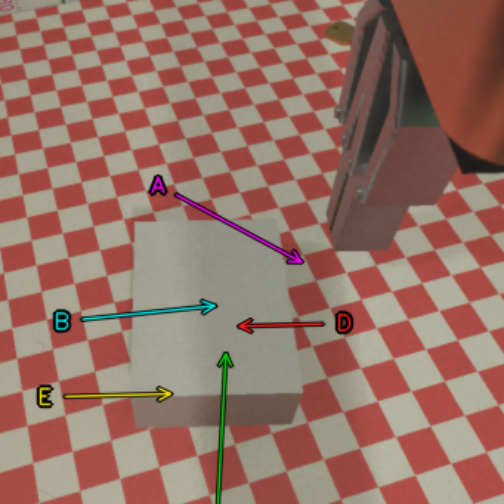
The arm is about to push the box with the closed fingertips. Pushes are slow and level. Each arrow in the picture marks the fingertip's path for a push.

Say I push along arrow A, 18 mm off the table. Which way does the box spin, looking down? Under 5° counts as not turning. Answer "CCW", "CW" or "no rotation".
CW

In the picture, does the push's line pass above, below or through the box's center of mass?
Above it

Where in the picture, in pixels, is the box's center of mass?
[209, 318]

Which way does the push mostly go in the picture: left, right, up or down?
right

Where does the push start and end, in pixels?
From [176, 194] to [301, 262]
